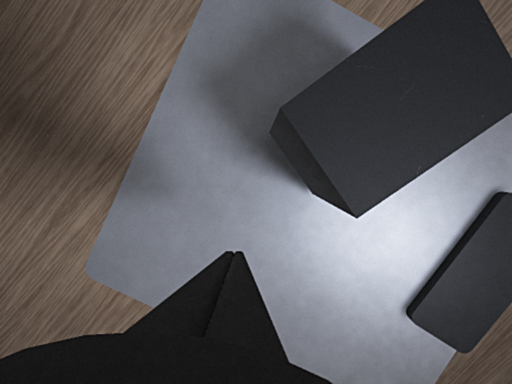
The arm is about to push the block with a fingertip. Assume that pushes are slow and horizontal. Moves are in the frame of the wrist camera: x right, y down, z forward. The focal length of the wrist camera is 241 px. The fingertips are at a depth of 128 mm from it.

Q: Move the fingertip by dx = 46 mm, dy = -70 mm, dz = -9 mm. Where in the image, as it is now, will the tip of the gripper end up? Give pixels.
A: [324, 123]

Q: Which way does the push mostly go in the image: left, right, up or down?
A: up

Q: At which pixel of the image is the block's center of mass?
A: [362, 120]

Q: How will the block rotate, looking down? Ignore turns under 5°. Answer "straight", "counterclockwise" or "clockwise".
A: clockwise

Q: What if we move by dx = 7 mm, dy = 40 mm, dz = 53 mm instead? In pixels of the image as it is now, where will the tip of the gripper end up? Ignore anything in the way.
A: [250, 293]

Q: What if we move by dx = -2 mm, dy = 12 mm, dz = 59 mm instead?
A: [238, 254]

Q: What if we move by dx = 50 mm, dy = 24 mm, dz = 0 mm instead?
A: [327, 305]

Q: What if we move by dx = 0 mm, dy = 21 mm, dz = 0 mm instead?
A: [234, 299]

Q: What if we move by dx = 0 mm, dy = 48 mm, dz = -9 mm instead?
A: [232, 364]

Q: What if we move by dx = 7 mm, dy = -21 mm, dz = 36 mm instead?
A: [248, 214]

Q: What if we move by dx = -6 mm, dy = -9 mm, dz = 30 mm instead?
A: [229, 234]

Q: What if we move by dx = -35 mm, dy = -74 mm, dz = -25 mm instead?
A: [146, 104]
